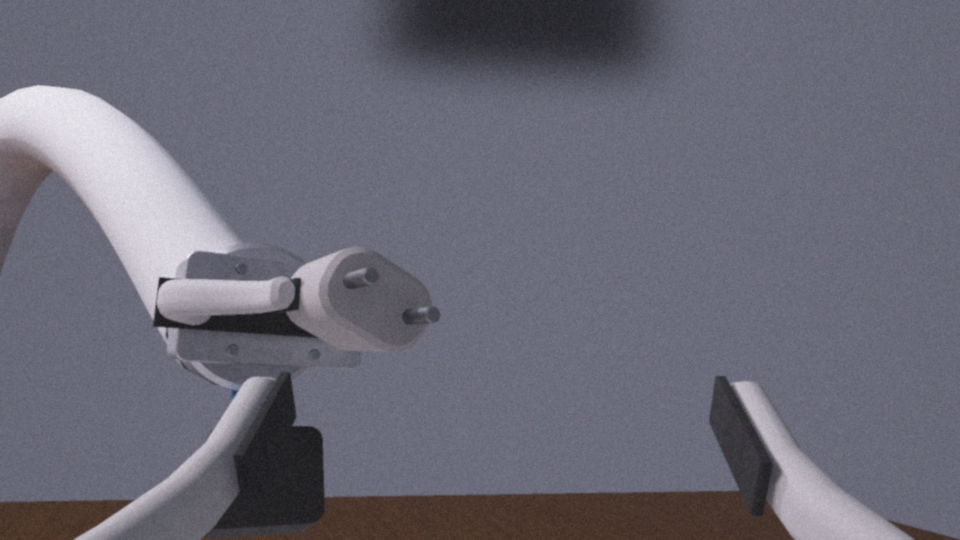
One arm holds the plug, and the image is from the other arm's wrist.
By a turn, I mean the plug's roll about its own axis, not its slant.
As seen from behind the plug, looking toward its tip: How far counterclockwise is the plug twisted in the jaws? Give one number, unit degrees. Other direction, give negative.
25
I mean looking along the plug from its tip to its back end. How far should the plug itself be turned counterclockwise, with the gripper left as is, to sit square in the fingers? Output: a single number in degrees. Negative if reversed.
25
